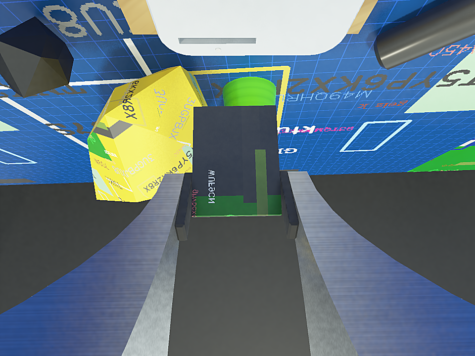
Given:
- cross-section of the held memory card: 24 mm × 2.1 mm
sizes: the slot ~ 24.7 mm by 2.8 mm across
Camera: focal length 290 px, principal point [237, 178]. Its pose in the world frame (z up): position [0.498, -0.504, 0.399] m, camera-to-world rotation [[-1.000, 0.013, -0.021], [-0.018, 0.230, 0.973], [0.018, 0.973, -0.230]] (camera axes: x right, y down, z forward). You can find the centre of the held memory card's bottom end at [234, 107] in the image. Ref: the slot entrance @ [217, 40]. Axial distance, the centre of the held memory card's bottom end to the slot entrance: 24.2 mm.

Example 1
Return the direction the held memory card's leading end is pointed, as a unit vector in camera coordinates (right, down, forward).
[-0.02, -0.97, 0.23]
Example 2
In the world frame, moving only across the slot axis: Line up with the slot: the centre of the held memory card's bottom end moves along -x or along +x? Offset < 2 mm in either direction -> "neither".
+x
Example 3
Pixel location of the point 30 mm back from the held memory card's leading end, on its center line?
[236, 208]
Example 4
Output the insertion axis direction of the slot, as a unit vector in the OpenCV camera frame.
[-0.02, -0.97, 0.23]
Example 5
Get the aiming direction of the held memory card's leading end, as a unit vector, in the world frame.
[0.00, 0.00, -1.00]
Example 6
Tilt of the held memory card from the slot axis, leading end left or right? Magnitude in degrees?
0.0°
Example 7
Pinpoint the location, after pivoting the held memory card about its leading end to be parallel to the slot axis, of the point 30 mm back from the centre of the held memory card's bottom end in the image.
[236, 208]
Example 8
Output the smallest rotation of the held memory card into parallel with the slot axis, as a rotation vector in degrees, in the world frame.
[0, 0, 0]
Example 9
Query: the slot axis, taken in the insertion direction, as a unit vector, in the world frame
[0.00, 0.00, -1.00]
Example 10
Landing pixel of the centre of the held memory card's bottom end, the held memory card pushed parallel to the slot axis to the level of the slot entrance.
[233, 36]
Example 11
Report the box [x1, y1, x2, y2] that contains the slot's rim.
[177, 37, 256, 44]
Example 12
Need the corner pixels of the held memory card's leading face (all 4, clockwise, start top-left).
[193, 106], [276, 104], [275, 108], [194, 109]
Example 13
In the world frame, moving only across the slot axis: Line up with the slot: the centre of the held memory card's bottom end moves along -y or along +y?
+y
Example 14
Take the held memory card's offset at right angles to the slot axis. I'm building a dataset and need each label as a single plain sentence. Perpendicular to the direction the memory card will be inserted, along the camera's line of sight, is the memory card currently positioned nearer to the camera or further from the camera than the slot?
It is positioned nearer to the camera.
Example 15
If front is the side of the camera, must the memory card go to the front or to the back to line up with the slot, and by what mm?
To the back, 2 mm.
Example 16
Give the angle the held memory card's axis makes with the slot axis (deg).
0.0°
